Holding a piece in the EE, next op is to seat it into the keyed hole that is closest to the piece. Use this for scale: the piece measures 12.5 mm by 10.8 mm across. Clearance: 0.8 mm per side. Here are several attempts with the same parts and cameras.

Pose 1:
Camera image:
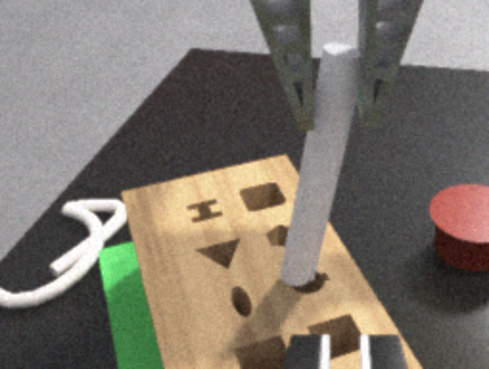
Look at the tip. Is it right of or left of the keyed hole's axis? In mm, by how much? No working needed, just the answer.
Left, 5 mm
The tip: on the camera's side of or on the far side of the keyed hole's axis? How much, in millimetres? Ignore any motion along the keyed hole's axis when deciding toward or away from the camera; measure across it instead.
Far side, 2 mm
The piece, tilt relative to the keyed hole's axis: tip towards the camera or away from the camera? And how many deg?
Towards, 3°
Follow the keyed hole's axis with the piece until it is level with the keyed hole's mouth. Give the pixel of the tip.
(294, 279)
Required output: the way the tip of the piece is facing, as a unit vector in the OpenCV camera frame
[-0.20, 0.79, 0.58]

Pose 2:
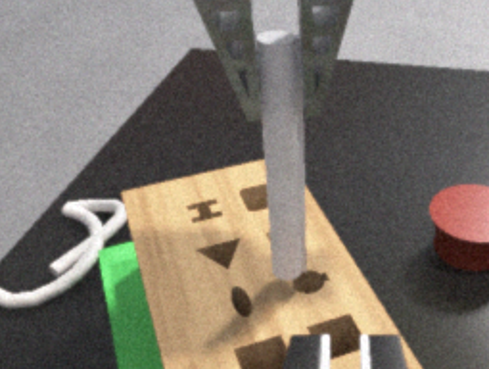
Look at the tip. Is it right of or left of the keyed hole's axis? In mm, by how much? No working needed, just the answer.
Left, 7 mm
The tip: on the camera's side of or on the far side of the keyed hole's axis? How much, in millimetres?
Far side, 2 mm
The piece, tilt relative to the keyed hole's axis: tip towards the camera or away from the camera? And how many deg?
Towards, 3°
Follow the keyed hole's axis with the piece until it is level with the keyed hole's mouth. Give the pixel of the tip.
(287, 279)
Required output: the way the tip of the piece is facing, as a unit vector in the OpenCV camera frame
[-0.01, 0.79, 0.61]

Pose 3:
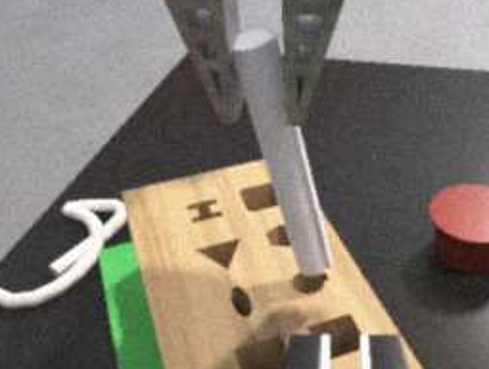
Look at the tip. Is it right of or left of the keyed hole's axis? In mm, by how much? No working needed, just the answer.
Right, 2 mm
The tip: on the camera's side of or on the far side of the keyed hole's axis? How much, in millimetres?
Camera's side, 2 mm
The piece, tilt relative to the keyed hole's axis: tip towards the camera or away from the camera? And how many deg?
Away, 3°
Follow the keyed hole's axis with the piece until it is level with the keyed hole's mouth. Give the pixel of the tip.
(313, 285)
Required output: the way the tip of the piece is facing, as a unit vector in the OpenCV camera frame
[0.17, 0.70, 0.69]
